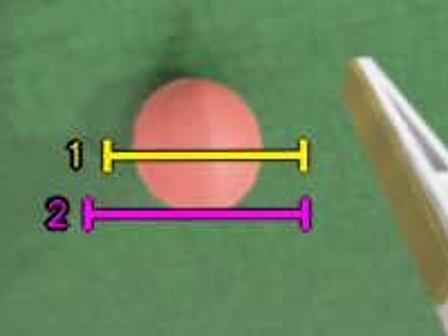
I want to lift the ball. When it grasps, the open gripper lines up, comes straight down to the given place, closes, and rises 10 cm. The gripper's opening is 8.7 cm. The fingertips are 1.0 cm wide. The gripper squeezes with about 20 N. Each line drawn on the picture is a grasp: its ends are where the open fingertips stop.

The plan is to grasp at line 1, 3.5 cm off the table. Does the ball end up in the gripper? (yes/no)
yes
